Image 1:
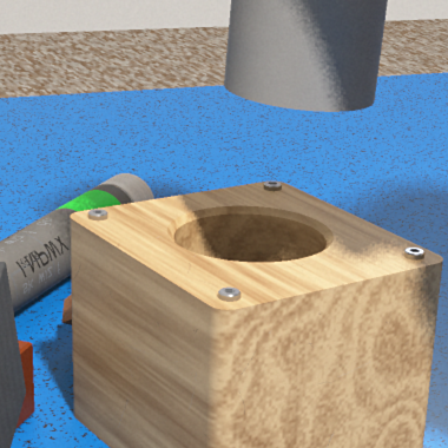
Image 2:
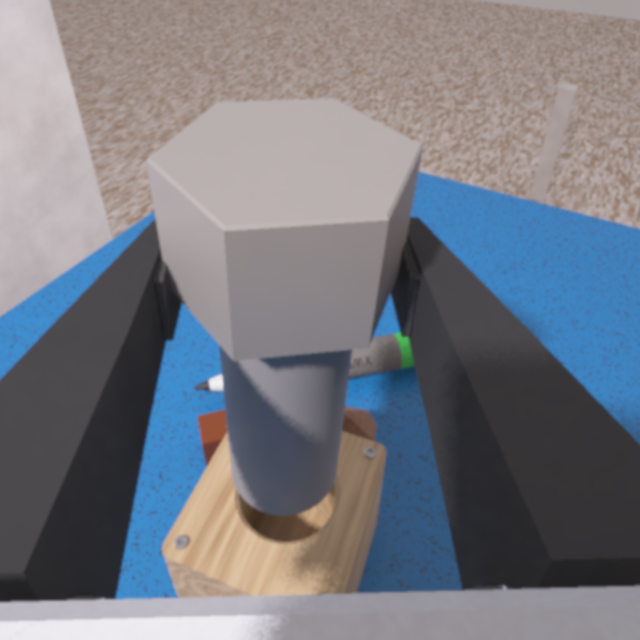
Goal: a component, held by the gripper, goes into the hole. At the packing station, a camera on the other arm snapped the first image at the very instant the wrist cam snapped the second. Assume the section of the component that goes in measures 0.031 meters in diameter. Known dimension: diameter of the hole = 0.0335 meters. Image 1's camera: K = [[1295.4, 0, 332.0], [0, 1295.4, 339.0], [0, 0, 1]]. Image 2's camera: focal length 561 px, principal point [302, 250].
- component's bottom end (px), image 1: [299, 92]
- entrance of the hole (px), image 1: [250, 232]
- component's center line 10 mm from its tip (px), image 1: [304, 43]
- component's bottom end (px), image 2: [284, 463]
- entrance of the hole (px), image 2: [287, 490]
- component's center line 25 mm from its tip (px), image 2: [285, 412]
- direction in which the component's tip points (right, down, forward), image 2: [-0.03, 0.77, 0.63]
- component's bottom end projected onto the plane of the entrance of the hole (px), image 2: [287, 520]
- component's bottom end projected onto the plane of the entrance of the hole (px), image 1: [291, 243]
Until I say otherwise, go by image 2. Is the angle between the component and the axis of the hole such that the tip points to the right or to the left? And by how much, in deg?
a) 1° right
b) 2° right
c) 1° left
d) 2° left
d
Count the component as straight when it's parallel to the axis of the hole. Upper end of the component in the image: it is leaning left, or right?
right
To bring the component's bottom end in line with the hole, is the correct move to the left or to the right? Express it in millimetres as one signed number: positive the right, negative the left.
1
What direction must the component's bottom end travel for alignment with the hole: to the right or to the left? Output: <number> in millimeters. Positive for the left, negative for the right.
-1
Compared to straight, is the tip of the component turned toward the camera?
No
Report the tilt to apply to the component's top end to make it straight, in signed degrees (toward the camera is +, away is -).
-2°
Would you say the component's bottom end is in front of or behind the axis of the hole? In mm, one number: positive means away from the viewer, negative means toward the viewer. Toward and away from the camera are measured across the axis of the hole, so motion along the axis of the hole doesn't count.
-10
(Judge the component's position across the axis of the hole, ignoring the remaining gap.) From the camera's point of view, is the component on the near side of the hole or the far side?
The near side.
